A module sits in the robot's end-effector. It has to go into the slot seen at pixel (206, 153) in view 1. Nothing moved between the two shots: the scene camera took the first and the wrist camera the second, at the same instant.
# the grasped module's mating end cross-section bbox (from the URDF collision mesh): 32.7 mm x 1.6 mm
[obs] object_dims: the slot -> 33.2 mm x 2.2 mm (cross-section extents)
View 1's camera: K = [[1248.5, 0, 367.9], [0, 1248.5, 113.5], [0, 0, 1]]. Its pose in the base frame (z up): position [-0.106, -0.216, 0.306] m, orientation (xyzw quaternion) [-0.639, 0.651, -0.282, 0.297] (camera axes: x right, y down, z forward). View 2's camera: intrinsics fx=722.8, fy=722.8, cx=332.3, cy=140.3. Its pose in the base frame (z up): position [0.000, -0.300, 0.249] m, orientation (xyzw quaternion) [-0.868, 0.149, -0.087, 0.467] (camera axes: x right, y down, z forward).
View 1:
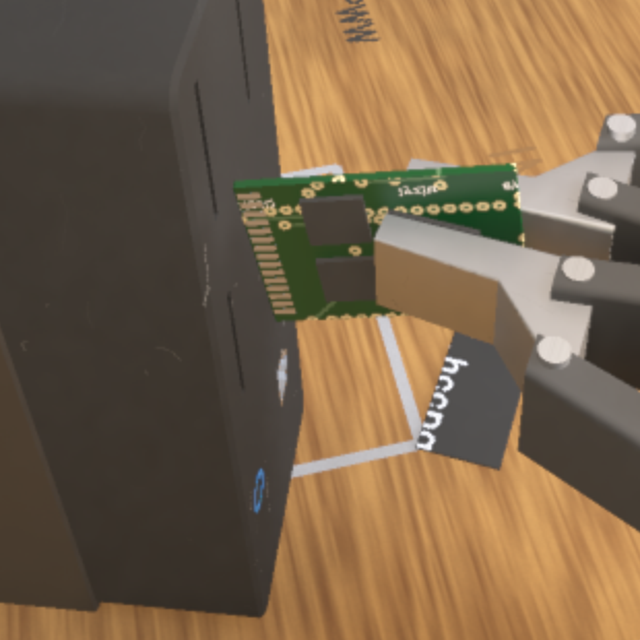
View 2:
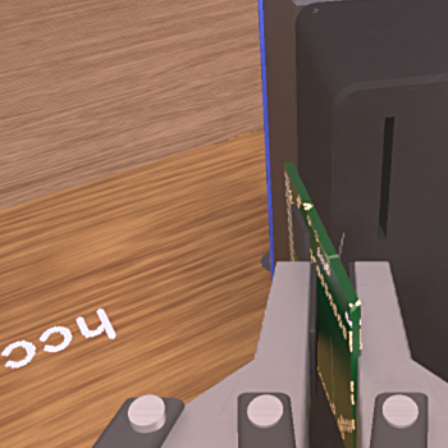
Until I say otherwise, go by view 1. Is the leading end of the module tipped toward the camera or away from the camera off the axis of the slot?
Away

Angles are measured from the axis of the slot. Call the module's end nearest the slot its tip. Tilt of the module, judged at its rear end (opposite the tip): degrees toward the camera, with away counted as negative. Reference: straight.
4°

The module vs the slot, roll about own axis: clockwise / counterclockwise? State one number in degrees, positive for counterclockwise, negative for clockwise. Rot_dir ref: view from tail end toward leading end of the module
1

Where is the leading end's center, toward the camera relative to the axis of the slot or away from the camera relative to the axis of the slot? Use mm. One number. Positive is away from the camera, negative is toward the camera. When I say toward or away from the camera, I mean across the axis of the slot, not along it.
-15.9
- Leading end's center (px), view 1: [255, 254]
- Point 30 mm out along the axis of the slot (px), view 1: [374, 163]
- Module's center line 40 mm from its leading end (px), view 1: [501, 241]
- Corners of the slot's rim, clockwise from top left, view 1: [197, 77], [217, 213], [215, 222], [194, 86]
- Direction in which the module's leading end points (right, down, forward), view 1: [-0.99, 0.07, 0.16]
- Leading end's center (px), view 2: [292, 234]
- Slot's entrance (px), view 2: [385, 181]
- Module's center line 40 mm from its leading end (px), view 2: [350, 376]
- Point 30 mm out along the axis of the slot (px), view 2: [431, 276]
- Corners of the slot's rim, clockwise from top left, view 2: [384, 117], [394, 116], [386, 238], [377, 239]
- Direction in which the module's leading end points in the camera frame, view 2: [-0.26, -0.42, 0.87]
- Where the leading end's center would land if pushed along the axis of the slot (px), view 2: [281, 195]
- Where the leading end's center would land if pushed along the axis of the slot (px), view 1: [177, 249]
